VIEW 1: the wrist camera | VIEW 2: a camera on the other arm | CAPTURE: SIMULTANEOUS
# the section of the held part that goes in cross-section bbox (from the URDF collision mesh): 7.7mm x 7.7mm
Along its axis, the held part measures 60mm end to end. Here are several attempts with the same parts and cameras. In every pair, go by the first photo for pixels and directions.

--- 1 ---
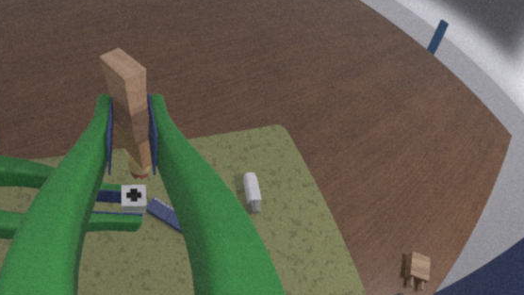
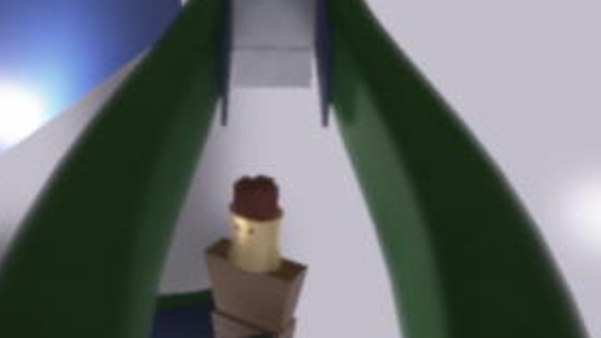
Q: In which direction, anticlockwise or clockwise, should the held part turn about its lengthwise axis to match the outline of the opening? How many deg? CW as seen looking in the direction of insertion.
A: clockwise, 32 deg

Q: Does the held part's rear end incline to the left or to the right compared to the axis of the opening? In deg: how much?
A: left, 7 deg

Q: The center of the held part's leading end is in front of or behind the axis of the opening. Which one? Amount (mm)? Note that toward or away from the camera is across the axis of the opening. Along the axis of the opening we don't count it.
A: in front, 2.0 mm

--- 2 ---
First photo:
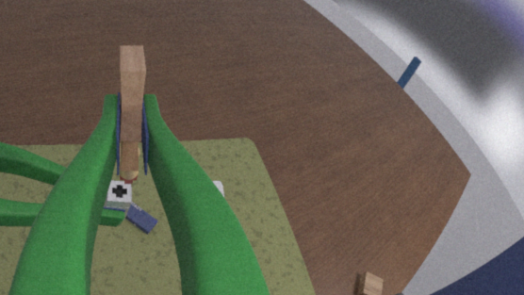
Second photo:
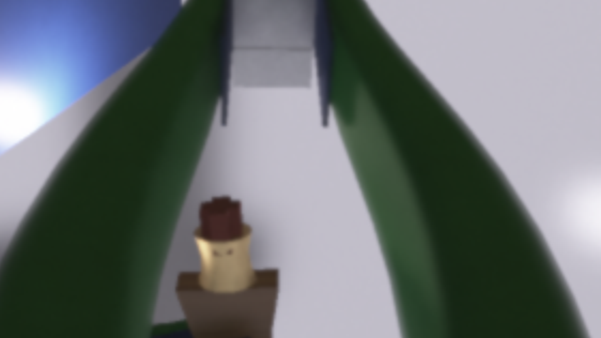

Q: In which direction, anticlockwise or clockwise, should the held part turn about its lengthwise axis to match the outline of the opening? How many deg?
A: 0 deg

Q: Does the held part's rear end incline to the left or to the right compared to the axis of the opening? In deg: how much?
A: left, 10 deg

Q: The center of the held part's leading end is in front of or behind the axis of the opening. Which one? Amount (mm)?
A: in front, 8.6 mm

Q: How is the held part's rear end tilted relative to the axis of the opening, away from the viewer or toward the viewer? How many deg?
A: away, 3 deg

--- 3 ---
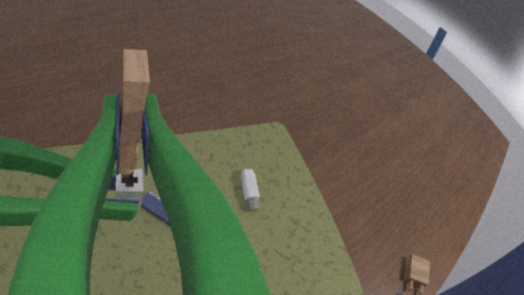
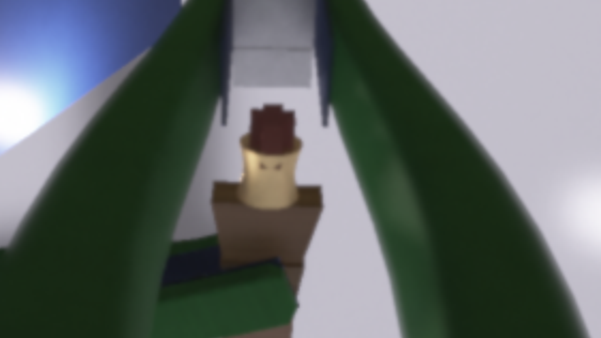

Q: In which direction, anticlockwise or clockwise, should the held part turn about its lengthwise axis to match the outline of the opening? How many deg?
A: clockwise, 1 deg

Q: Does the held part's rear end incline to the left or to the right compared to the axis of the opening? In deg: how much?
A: right, 1 deg

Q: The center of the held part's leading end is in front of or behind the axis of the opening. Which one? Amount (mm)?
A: behind, 0.2 mm

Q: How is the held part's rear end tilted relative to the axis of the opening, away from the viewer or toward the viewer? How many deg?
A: toward, 2 deg

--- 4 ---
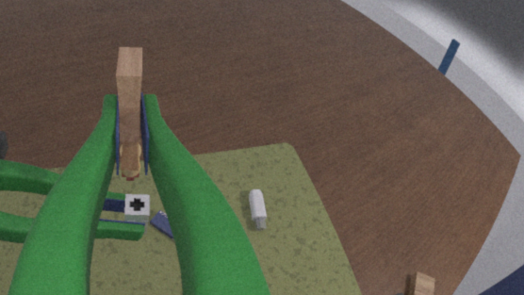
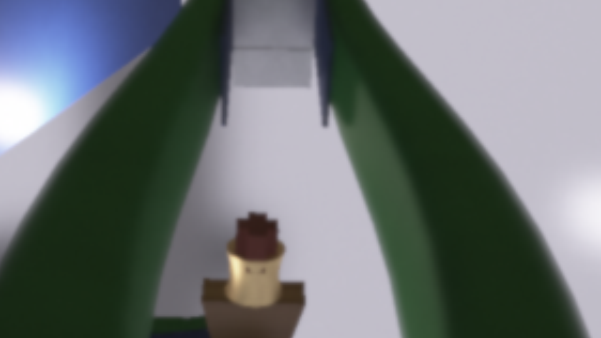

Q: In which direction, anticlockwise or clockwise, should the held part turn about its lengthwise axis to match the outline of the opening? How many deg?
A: 0 deg

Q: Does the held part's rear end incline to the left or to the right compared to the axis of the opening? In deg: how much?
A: left, 1 deg

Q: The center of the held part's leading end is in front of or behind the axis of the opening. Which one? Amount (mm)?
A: in front, 1.8 mm

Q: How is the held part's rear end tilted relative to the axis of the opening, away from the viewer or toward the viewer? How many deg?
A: toward, 1 deg

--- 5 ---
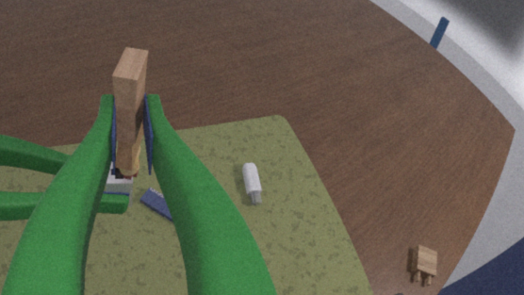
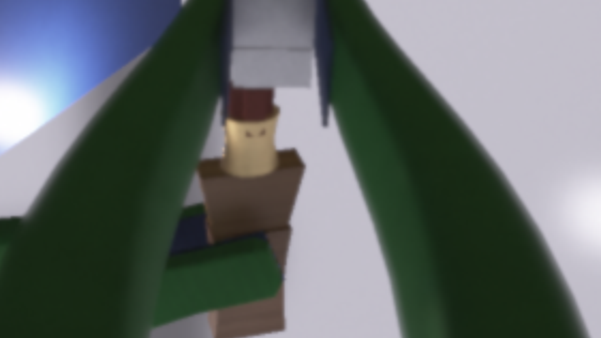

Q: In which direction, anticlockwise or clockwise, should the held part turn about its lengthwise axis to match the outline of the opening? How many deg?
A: anticlockwise, 15 deg

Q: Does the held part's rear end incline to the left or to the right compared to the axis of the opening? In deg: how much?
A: 0 deg

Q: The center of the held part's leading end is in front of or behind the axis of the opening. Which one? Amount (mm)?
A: in front, 3.5 mm

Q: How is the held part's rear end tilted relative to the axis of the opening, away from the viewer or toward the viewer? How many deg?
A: 0 deg
